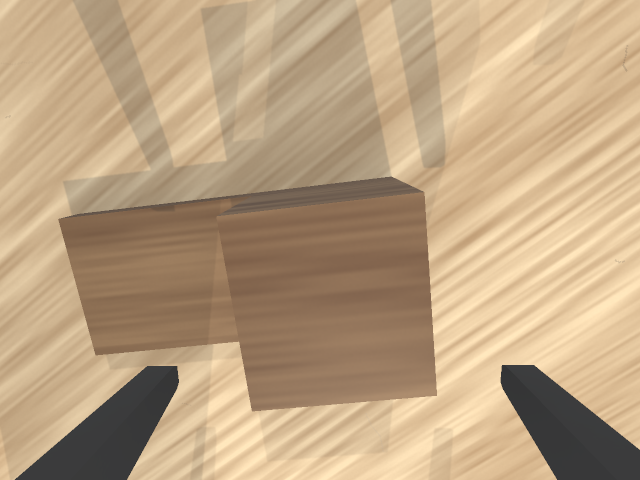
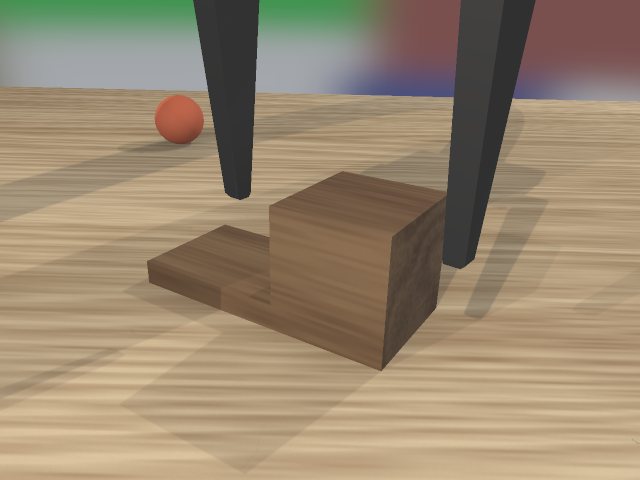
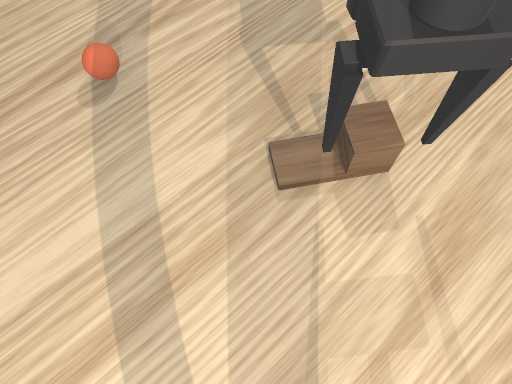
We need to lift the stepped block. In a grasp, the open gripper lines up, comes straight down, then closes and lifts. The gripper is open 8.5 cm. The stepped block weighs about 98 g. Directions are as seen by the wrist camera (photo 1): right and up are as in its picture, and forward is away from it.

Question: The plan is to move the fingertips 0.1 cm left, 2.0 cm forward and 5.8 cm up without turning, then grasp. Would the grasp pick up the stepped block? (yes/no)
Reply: no

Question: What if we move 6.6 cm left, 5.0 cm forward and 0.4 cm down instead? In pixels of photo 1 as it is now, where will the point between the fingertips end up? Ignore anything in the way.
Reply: (161, 340)
